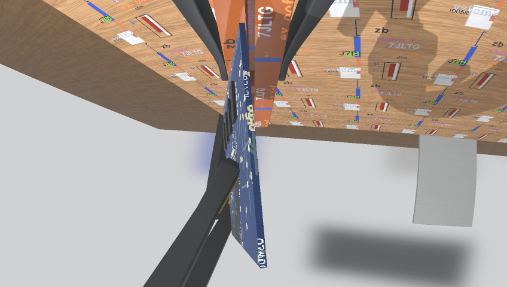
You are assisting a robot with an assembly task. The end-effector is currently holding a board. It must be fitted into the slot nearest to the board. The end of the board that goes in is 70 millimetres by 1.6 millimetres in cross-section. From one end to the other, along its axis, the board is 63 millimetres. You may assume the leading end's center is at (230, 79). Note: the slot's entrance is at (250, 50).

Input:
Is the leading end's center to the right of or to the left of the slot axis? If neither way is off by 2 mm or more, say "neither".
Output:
left

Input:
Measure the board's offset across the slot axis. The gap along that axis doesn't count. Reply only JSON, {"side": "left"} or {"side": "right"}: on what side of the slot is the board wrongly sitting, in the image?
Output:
{"side": "left"}

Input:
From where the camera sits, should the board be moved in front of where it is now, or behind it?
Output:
in front

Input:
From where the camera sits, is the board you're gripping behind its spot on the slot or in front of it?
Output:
Behind

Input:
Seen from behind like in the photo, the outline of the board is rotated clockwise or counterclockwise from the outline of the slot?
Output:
clockwise

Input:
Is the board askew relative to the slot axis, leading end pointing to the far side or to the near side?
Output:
far side

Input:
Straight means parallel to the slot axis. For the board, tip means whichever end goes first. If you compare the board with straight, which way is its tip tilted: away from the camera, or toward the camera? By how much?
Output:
Away from the camera, 2 degrees

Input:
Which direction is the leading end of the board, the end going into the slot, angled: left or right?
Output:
left

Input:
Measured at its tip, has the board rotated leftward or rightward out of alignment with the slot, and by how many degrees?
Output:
Leftward, 5°

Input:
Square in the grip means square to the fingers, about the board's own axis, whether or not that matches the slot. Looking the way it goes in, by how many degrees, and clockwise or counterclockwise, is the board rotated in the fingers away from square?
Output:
It's rotated 16° clockwise away from square.

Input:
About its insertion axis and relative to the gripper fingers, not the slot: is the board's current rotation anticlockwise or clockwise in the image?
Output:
clockwise
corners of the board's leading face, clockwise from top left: (238, 25), (244, 25), (226, 109), (223, 109)
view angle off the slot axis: 58°
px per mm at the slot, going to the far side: 1.3
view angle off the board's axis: 62°
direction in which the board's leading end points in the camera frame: [-0.09, -0.97, 0.23]
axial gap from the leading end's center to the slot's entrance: 10.4 mm
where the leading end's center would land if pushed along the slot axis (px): (231, 57)
